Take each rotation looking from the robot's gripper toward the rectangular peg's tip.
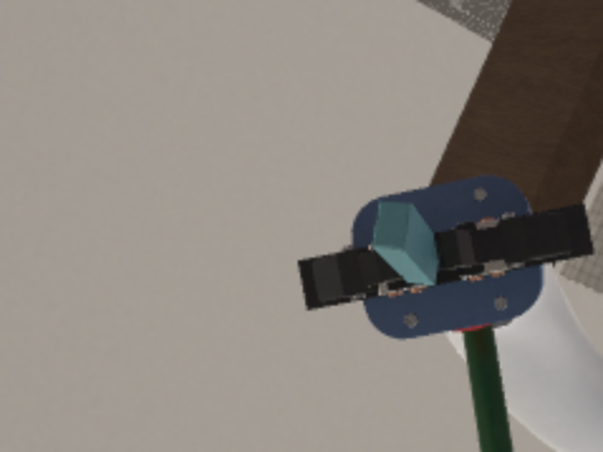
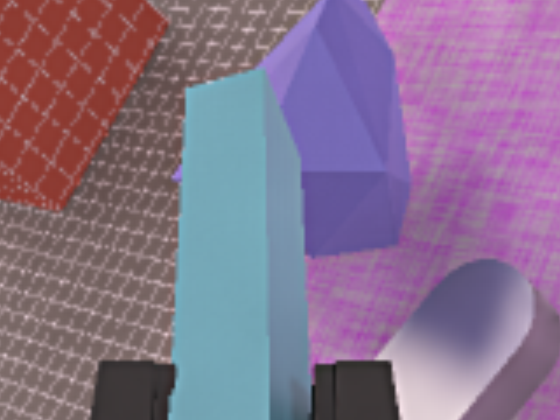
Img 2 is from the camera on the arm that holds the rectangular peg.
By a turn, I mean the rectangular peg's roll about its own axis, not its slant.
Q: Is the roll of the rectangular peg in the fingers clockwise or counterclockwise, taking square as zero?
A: Counterclockwise

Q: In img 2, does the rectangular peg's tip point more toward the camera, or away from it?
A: Away

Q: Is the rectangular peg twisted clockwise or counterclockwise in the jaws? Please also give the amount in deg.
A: 19° counterclockwise
